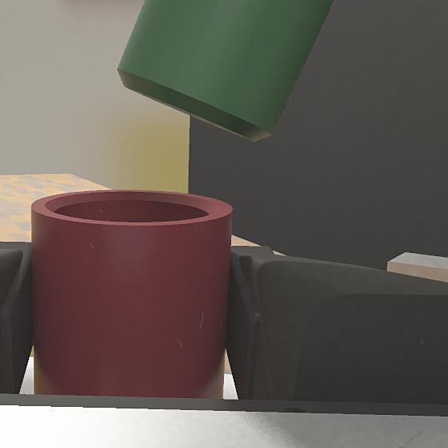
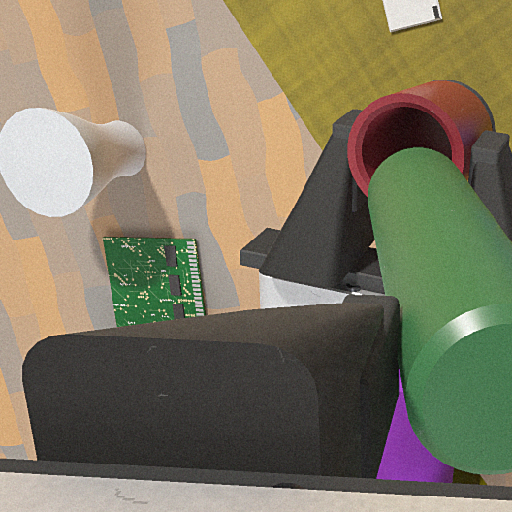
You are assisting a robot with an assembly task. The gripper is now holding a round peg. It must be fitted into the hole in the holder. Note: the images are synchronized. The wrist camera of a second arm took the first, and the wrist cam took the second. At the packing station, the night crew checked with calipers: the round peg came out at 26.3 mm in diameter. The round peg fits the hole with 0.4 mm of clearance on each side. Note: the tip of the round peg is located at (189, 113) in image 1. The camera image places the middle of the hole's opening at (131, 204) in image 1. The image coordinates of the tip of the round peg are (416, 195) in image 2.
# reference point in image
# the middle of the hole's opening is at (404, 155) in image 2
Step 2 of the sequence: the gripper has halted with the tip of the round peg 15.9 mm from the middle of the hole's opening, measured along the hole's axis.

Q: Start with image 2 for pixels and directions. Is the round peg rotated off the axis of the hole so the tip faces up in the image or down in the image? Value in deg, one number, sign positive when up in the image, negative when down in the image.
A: 2
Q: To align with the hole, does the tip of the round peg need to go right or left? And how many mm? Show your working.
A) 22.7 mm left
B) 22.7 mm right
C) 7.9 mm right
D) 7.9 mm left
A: Tip at (416, 195), hole at (404, 155)
Gap along the axis ≈ 15.9 mm
Pushed straight in, it lands at (432, 183)
Its miss has a component of 26.6 px right
Scale that way ≈ 3.38 px/mm
Offset = 26.6 / 3.38 = 7.9 mm
So: D
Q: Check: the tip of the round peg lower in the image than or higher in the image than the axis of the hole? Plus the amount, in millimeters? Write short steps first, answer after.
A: Tip at (416, 195), hole at (404, 155)
Gap along the axis ≈ 15.9 mm
Pushed straight in, it lands at (432, 183)
Its miss has a component of 27.0 px down in the image
Scale that way ≈ 3.47 px/mm
Offset = 27.0 / 3.47 = 7.8 mm
So: 7.8 mm lower
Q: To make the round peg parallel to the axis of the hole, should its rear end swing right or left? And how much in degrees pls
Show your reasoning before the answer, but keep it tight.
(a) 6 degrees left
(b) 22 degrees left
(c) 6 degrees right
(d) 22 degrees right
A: Tip at (416, 195)
50 mm back along its center line: (442, 254)
If it were straight, that would be at (351, 247)
The difference has a component of 85.5 px right
At about 4.61 px/mm, that's 85.5 / 4.61 = 18.5 mm
Its rear end leans asin(18.5 / 50) = 22° that way, so its tip points left
So: b
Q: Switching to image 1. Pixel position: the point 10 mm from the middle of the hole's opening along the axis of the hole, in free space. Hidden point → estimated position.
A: (132, 147)
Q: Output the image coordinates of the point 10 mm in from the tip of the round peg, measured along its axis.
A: (215, 53)
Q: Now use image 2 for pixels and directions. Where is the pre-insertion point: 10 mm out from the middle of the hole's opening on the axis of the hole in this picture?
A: (394, 161)
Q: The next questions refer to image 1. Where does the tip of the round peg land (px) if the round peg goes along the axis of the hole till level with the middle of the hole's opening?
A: (185, 213)
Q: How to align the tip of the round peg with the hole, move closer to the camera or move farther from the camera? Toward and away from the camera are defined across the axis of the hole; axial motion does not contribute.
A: Farther
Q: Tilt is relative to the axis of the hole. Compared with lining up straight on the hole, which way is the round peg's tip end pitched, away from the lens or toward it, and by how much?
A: Toward the lens, 2°
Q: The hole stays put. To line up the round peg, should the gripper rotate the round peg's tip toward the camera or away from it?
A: Rotate the tip 2° away from the camera.
